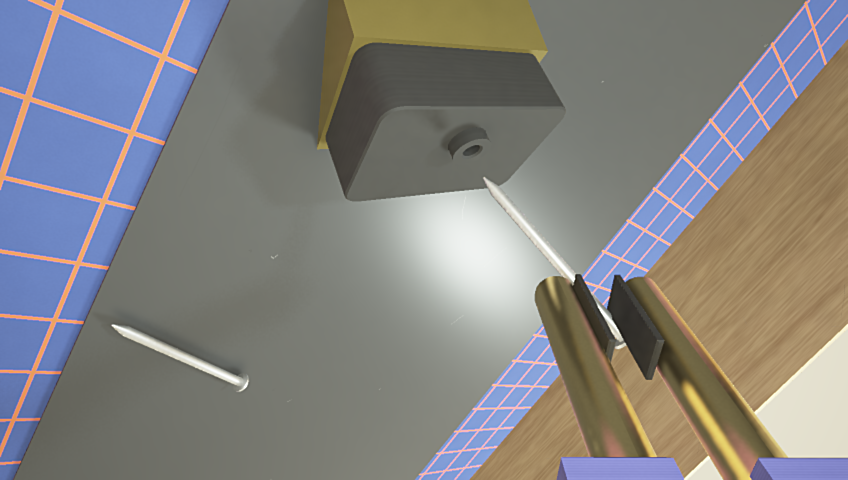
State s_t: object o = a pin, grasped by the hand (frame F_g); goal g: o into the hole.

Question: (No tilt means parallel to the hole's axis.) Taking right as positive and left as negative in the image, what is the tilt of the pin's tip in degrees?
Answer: -15.7°
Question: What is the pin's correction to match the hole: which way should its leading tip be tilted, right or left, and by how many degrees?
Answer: Right, 15.7 degrees
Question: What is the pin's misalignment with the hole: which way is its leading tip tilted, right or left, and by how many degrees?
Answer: Left, 15.7 degrees
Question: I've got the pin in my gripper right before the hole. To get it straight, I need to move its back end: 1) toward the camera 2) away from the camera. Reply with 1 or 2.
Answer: 1
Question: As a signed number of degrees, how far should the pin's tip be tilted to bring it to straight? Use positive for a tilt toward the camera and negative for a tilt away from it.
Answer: -19.5°
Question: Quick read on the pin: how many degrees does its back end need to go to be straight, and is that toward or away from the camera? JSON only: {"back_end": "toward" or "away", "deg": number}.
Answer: {"back_end": "toward", "deg": 19.5}
